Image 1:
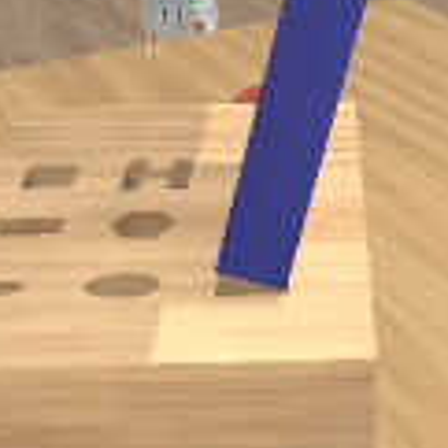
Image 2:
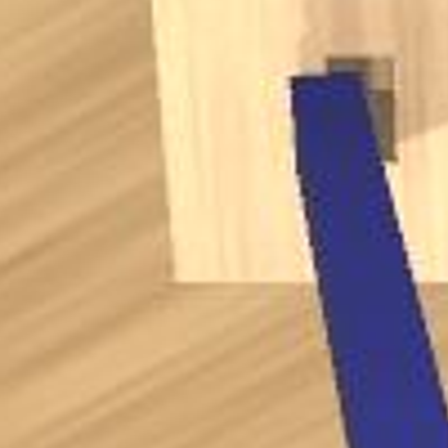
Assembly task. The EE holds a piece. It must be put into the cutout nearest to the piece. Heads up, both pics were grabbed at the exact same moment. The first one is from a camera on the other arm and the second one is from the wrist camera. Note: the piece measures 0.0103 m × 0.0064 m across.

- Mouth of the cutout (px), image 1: [252, 282]
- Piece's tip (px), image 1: [251, 274]
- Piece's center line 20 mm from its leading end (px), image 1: [286, 141]
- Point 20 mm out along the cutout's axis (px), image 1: [244, 159]
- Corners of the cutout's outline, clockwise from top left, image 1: [218, 271], [289, 270], [287, 294], [214, 295]
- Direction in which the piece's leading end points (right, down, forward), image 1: [-0.27, 0.92, 0.28]
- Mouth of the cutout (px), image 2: [361, 110]
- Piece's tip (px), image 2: [326, 119]
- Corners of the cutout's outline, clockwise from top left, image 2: [323, 56], [393, 56], [397, 164], [329, 164]
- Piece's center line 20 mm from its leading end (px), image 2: [352, 234]
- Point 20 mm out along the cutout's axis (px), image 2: [332, 162]
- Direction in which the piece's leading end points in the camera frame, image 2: [-0.23, -0.58, 0.78]
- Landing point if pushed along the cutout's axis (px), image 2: [331, 112]
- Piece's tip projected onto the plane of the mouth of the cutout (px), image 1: [252, 293]

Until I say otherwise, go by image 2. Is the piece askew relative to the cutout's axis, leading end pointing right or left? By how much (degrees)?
13 deg left

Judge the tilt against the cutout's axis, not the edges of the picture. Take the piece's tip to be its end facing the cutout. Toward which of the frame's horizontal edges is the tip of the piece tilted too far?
Toward the top edge

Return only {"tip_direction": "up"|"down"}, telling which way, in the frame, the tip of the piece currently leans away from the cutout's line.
{"tip_direction": "up"}

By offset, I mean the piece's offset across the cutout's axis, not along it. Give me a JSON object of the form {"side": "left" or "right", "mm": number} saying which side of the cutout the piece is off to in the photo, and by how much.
{"side": "left", "mm": 2.9}

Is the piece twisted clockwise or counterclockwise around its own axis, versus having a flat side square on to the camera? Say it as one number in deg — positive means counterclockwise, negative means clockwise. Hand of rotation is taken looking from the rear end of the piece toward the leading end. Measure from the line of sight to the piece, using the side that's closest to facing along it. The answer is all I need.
-8

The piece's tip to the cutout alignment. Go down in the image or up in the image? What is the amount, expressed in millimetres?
0.1 mm up

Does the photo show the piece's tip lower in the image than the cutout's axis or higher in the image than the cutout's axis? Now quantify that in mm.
0.1 mm lower

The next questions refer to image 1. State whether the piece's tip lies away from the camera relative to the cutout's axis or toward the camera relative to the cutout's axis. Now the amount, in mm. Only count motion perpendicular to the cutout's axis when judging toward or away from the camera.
2.9 mm toward
